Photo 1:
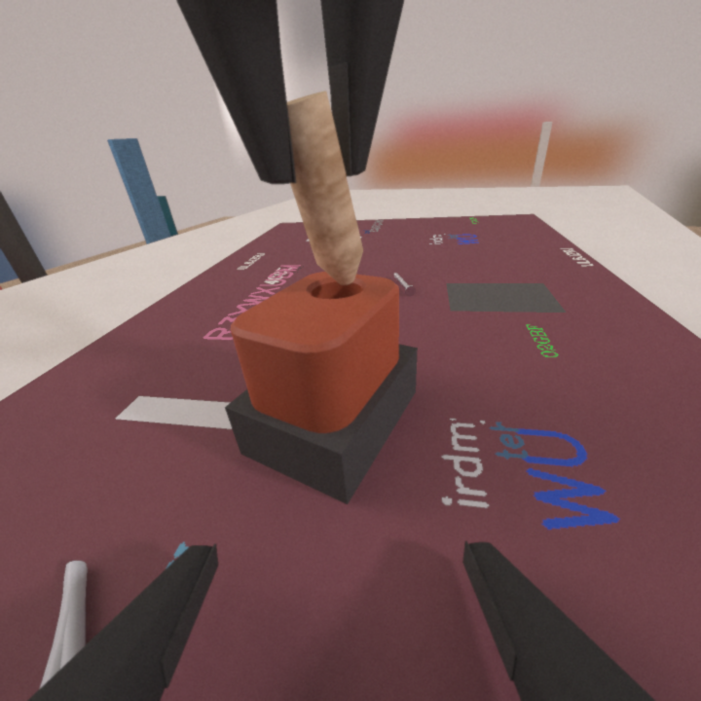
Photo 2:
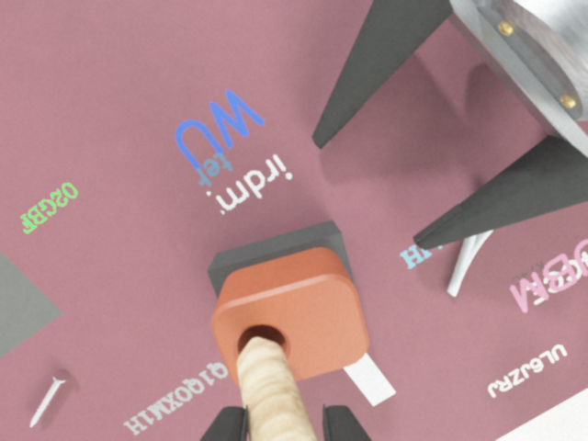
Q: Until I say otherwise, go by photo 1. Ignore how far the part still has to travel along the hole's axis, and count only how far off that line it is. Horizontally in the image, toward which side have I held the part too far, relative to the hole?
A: The right.
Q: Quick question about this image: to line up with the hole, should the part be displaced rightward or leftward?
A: It should be displaced leftward.
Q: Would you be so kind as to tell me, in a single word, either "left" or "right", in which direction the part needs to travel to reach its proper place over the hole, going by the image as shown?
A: left
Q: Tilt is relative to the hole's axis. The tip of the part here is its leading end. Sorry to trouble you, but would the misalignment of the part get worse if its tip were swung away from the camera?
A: Yes
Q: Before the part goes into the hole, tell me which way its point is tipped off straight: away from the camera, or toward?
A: Away
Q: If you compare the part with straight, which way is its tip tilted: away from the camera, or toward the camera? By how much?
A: Away from the camera, 8.1 degrees
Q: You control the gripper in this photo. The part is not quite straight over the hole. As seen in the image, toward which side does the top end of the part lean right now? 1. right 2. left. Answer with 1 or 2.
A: 2
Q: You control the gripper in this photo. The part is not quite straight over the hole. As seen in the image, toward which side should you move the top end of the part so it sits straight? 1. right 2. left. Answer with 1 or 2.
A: 1
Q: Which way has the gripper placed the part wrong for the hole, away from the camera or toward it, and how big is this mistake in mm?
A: Toward the camera, 2 mm.
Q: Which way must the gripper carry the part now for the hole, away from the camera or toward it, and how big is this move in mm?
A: Away from the camera, 2 mm.
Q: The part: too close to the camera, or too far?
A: Too close
